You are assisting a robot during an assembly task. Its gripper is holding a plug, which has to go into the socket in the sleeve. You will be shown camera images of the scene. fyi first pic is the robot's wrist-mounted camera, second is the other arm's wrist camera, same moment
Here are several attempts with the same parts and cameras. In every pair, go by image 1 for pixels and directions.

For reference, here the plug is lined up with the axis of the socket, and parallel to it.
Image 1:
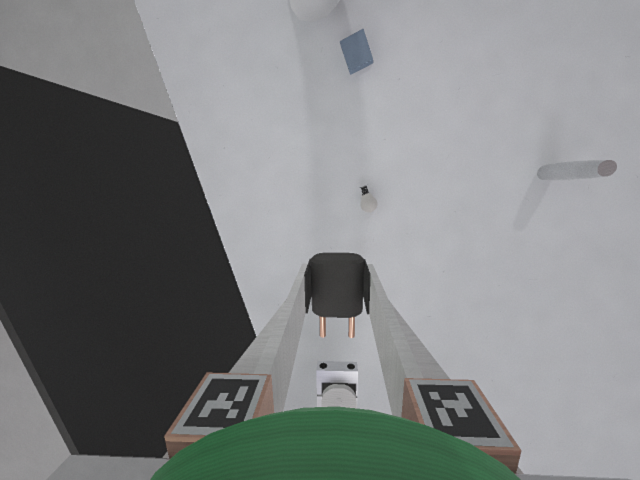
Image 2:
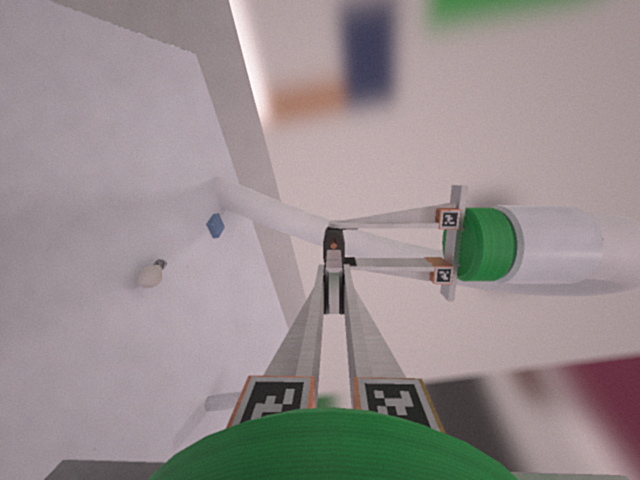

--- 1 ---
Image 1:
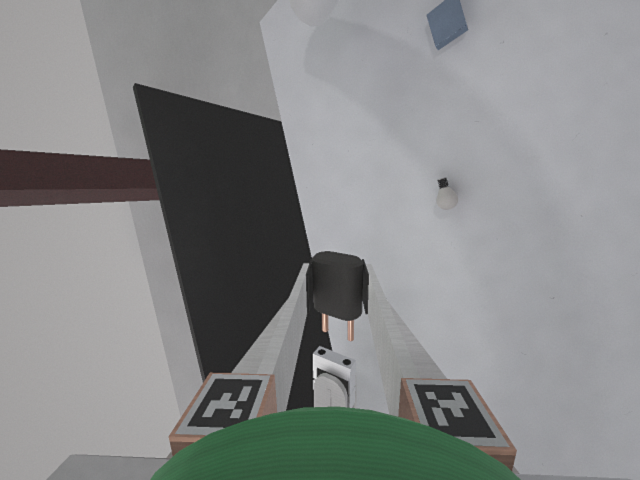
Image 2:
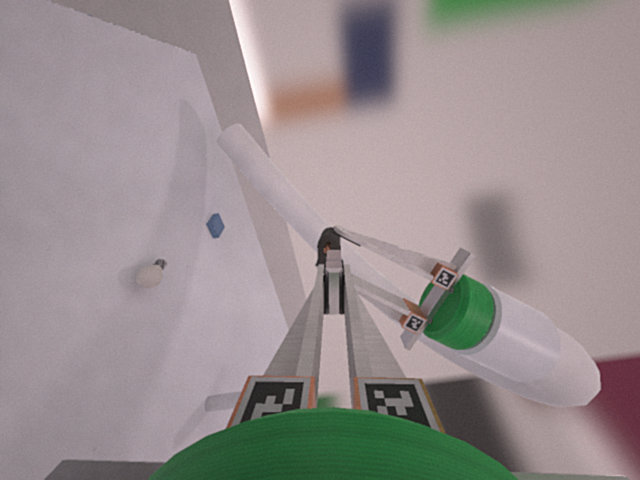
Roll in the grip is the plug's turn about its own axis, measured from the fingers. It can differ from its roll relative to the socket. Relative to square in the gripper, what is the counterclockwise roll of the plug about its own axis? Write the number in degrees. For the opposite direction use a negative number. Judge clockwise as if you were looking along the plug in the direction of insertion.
-28

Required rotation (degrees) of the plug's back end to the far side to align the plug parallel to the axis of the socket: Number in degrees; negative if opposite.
2

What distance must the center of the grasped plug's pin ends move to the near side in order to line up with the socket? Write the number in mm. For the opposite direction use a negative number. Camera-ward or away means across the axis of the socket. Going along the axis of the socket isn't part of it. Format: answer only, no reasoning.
4

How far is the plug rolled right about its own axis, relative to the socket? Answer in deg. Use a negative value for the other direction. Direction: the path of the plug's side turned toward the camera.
-1
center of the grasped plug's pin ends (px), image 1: (337, 334)
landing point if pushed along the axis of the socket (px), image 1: (337, 352)

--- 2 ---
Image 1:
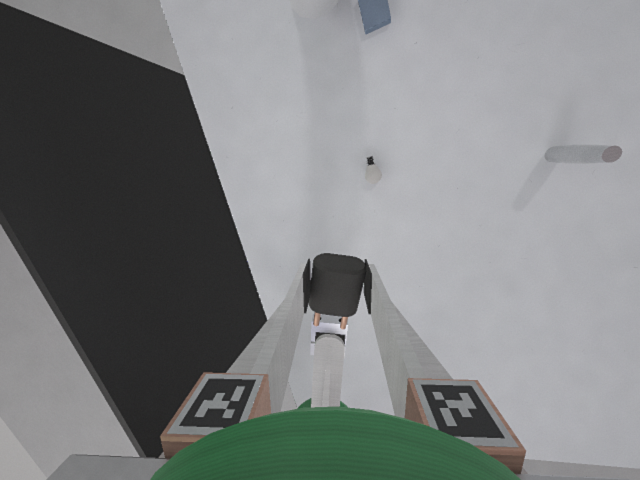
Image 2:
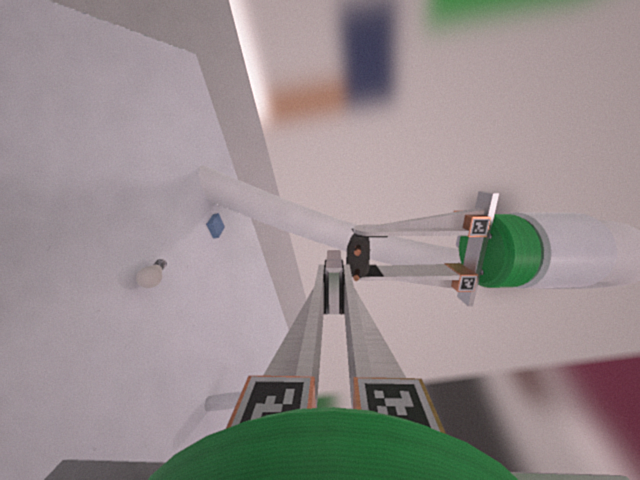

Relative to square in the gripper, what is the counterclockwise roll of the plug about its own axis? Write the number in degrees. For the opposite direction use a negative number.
-1

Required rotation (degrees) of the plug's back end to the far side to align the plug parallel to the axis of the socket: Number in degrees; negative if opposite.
8

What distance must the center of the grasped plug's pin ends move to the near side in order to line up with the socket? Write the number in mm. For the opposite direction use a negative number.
-16

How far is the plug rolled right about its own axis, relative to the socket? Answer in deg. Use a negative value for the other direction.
2
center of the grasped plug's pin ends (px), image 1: (329, 325)
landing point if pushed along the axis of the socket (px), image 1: (328, 334)

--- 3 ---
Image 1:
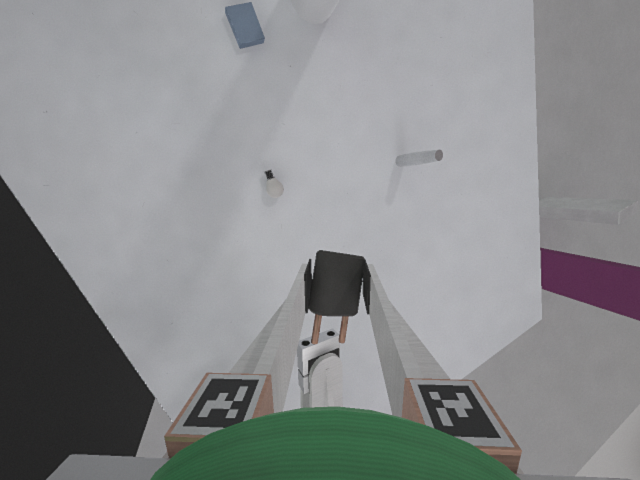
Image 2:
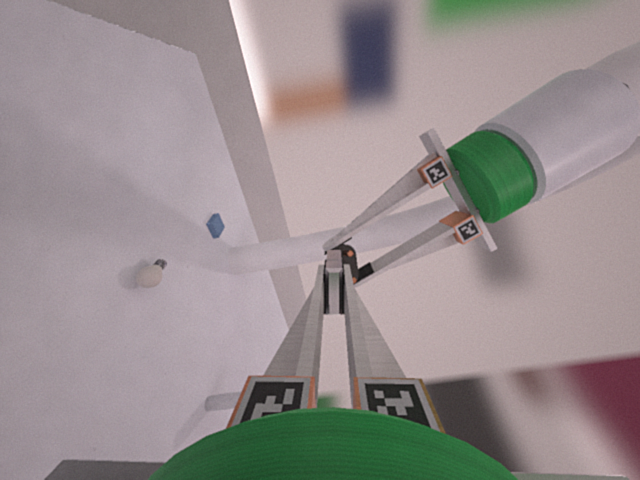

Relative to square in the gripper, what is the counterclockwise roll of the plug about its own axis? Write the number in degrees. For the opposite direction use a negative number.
29

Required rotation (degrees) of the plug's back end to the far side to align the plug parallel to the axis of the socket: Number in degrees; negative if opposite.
-16

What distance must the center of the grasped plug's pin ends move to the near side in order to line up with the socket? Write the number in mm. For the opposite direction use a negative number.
-11

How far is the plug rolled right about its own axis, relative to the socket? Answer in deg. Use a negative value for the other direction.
-5
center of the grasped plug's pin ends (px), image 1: (328, 342)
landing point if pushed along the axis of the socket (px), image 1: (328, 349)

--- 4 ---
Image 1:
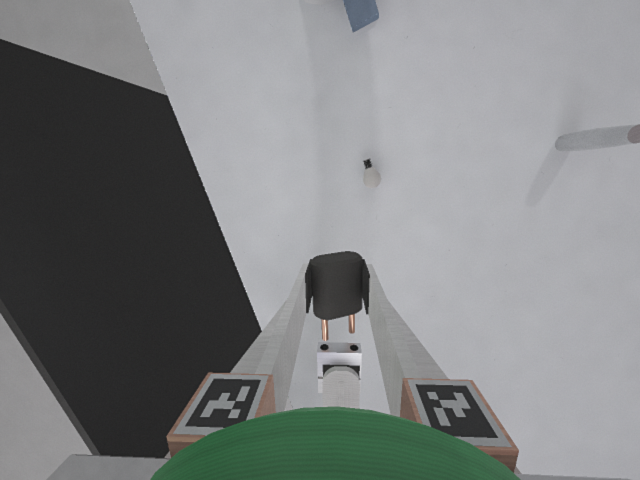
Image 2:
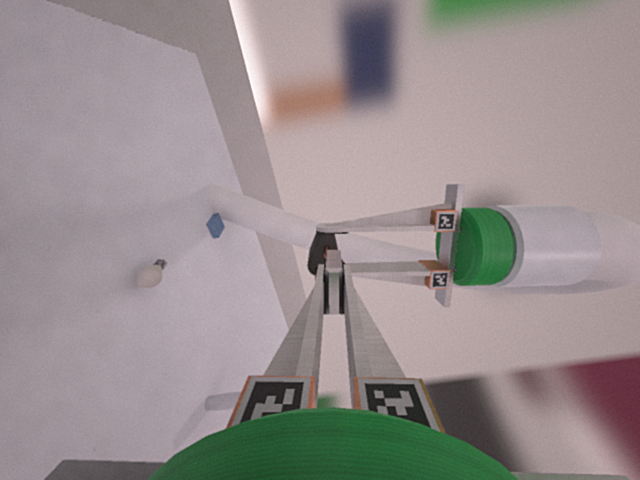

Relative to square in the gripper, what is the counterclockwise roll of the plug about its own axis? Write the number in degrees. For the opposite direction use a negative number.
22

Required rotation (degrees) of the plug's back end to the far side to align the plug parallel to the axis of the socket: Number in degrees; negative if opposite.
-3

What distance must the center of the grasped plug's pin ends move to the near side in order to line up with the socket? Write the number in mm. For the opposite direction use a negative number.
8

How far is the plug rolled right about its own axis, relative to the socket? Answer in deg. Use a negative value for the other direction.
22
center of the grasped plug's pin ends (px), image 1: (338, 335)
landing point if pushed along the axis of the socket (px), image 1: (338, 338)

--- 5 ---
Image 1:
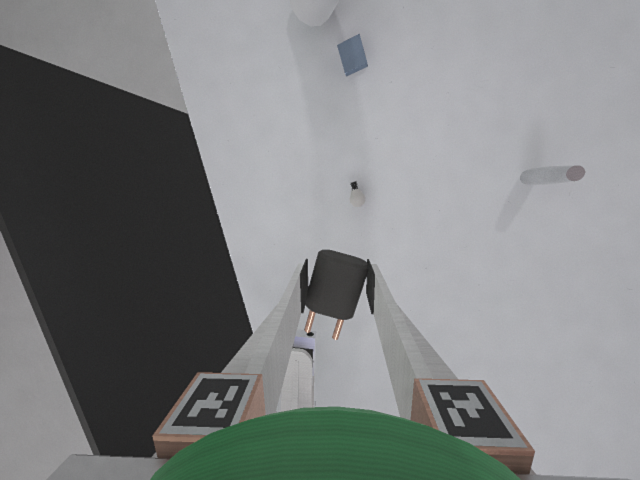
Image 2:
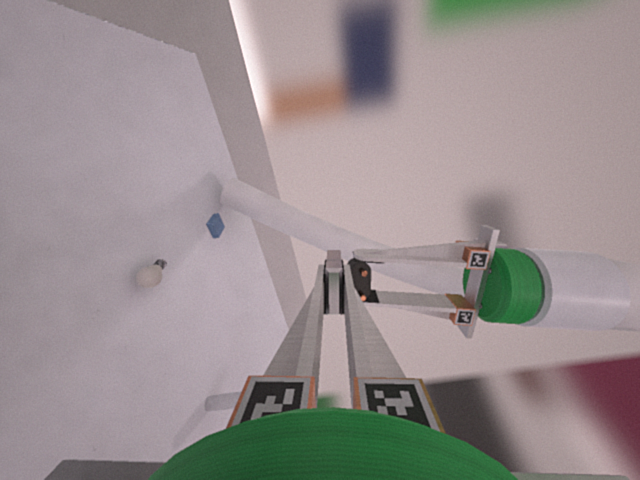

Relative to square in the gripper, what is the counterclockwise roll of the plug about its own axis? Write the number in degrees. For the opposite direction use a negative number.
0

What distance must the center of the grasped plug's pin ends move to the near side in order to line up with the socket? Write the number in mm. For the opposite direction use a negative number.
-26

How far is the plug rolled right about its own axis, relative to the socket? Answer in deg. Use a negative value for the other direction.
3
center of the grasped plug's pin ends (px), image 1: (321, 334)
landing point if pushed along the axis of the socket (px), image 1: (320, 356)
